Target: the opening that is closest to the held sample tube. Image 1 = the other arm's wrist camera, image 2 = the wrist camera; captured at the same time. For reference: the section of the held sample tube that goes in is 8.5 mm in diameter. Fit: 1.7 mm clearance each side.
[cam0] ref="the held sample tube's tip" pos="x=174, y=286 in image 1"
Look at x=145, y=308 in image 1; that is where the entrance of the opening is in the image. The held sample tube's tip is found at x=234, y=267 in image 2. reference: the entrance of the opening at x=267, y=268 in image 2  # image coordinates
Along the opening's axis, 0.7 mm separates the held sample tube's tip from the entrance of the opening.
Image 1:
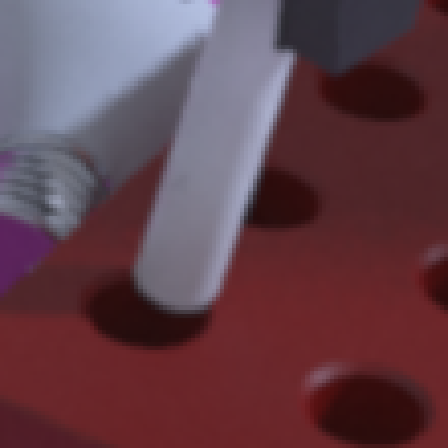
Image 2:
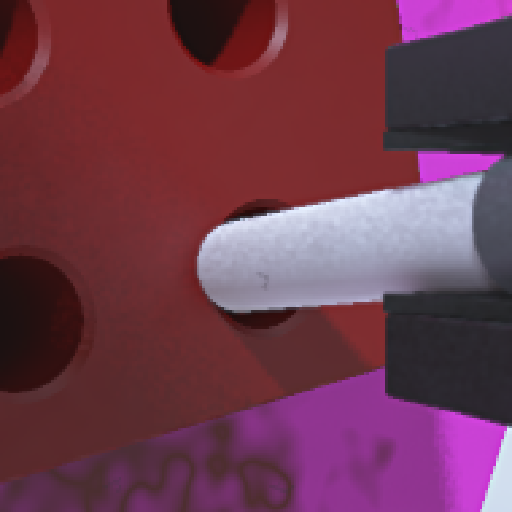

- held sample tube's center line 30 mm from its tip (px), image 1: x=252, y=36
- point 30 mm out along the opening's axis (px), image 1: x=177, y=57
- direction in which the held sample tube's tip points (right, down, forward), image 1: [-0.27, 0.77, 0.58]
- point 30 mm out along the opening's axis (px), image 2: x=474, y=278
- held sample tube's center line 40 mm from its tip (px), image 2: x=474, y=233
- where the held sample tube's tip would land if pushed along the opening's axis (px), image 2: x=230, y=266
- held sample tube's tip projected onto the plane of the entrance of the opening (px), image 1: x=174, y=292
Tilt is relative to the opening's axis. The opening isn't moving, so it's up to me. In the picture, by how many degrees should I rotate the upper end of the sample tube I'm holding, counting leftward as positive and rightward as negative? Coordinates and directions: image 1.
8°
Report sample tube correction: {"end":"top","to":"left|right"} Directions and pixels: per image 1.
{"end":"top","to":"left"}
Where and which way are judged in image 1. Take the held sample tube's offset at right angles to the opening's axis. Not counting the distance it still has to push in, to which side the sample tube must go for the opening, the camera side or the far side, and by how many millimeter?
To the camera side, 3 mm.
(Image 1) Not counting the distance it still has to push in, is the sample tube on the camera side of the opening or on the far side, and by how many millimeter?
On the far side, 3 mm.
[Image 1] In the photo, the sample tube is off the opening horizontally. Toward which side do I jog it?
The left side
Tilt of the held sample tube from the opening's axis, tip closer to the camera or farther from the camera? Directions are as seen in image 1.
closer
